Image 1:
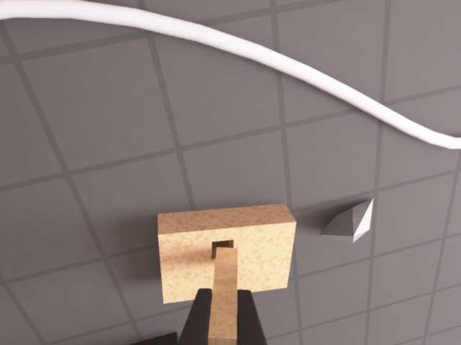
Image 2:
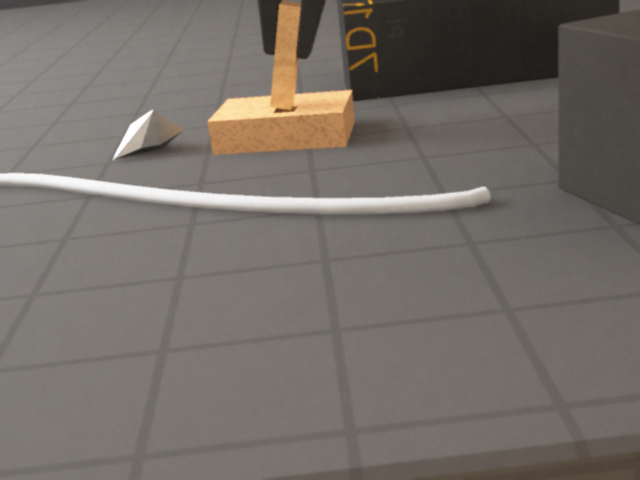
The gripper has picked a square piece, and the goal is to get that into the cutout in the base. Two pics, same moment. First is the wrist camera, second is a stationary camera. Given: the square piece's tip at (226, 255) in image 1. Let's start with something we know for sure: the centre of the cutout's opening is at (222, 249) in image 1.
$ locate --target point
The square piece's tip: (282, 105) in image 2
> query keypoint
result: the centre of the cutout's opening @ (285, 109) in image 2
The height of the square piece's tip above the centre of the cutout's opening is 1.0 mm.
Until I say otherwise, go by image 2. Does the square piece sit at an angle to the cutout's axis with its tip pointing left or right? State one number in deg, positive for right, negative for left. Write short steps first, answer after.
Tip at (282, 105)
30 mm back along its center line: (289, 23)
If it were straight, that would be at (271, 22)
The difference has a component of 17.9 px right
At about 2.84 px/mm, that's 17.9 / 2.84 = 6.3 mm
Its rear end leans asin(6.3 / 30) = 12° that way, so its tip points left
Answer: -12

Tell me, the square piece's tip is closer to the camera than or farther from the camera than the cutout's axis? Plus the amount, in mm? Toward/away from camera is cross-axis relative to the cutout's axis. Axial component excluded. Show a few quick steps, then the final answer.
Image 2: tip at (282, 105), cutout at (285, 109)
Image 1: tip at (226, 255), cutout at (222, 249)
Let g be the gap along the axis, d the offset away from image 2's camera, and s the offset to the right in image 2
s ≈ -1.0 mm
In image 2 it looks 1.6 mm out along the axis: 0.97 g + 0.24 d = 1.6
In image 1 it looks 2.6 mm out along the axis: 0.66 g + 0.75 d - 0.02 s = 2.6
Solving: g = 1.0 mm, d = 2.5 mm
Answer: Farther, 2.5 mm

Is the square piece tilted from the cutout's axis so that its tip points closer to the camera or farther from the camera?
Farther
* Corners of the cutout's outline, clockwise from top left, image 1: (211, 242), (233, 239), (232, 256), (211, 259)
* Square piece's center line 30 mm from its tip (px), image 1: (223, 326)
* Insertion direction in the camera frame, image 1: [-0.19, -0.45, 0.87]
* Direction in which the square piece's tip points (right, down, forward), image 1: [0.02, -0.44, 0.90]
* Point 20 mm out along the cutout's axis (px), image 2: (278, 54)
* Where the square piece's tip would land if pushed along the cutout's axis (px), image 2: (282, 108)
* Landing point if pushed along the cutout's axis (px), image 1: (226, 254)

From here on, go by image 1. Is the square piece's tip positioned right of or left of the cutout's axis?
Right
